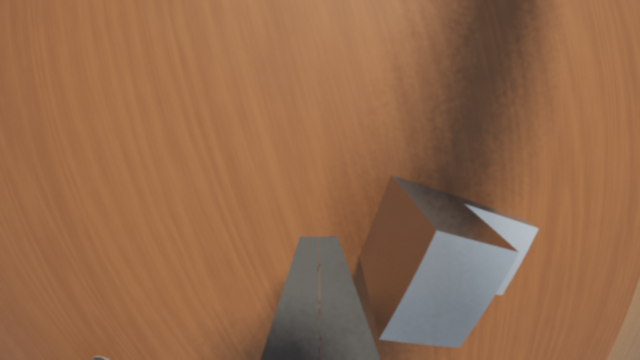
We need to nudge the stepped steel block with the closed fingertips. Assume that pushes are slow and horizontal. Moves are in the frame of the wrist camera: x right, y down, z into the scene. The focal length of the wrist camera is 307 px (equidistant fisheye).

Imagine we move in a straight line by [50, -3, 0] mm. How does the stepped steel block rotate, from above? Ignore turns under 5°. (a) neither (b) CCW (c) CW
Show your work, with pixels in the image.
The push goes from [318, 246] to [438, 236].
In the image, it goes mostly right.
The center of mass is at [442, 254]. Projected to the push's height, it's at [460, 280].
The push's line passes above the center of mass.
Pushing right, above the center of mass, turns it clockwise.
Answer: c
